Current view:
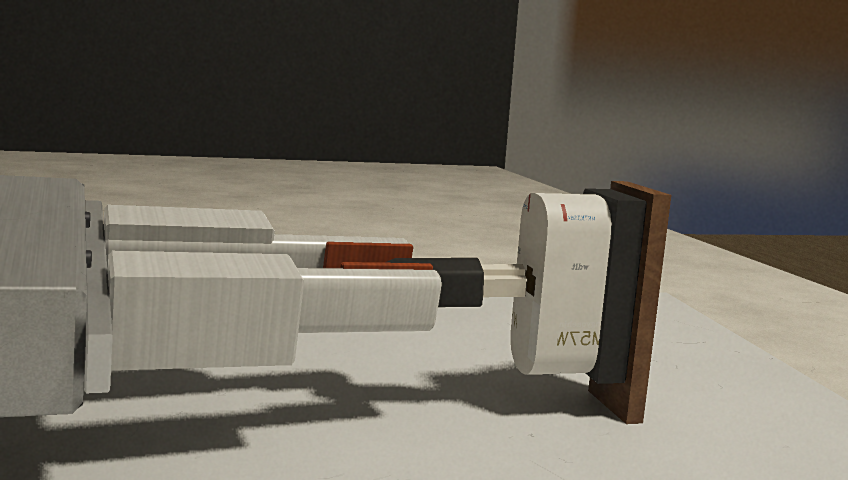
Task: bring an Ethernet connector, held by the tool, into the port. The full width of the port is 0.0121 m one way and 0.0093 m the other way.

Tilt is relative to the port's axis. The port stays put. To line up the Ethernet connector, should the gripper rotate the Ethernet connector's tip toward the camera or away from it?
Rotate the tip 10° away from the camera.

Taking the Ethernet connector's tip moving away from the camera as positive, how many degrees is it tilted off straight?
-10°
